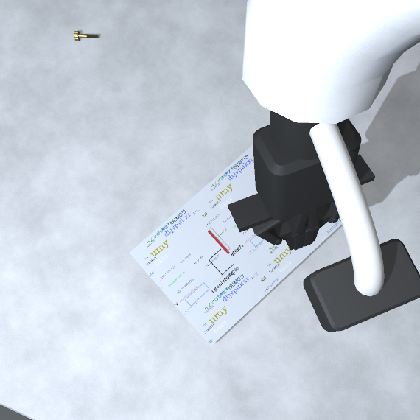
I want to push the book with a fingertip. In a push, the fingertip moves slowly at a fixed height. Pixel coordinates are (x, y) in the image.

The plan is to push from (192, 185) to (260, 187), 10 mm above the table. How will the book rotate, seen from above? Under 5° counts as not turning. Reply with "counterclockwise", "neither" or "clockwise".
clockwise
